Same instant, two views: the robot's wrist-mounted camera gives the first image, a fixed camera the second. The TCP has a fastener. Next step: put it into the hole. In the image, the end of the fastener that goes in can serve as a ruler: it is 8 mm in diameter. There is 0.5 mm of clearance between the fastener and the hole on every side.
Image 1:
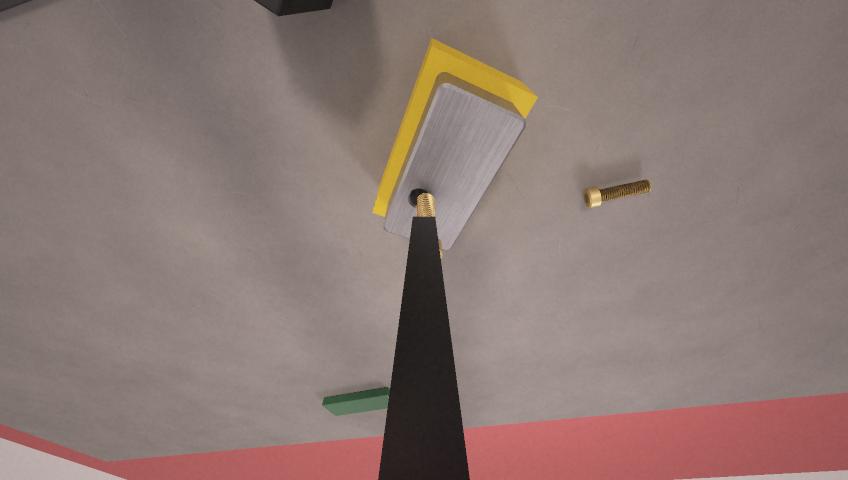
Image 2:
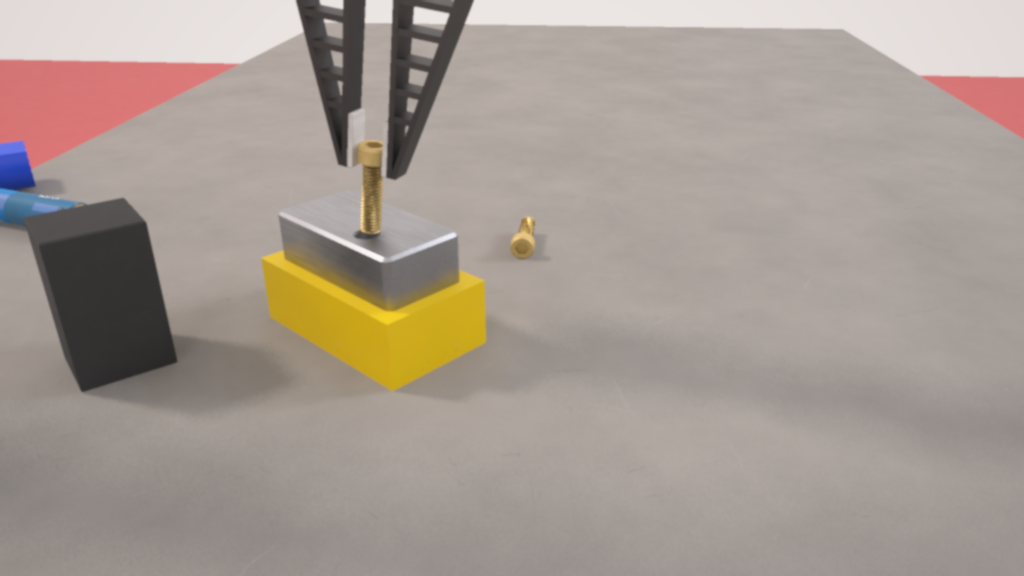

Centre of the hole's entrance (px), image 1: x=419, y=198
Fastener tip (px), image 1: x=425, y=199
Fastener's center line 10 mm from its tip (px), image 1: x=425, y=214
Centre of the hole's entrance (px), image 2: x=366, y=234
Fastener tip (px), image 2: x=370, y=229
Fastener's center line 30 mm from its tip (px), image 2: x=373, y=156
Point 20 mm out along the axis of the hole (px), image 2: x=362, y=184
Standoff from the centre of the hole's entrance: 0.6 mm
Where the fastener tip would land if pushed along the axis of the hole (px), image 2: x=370, y=231
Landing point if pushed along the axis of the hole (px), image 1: x=425, y=198
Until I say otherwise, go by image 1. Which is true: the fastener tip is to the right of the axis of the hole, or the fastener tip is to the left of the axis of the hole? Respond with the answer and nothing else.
Right
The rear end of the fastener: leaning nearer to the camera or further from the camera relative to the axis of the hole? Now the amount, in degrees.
Further, 7 degrees
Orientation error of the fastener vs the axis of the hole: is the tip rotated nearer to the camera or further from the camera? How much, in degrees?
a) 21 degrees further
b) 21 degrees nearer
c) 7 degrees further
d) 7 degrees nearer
d
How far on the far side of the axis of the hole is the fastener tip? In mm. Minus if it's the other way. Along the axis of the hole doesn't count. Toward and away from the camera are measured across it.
0.0
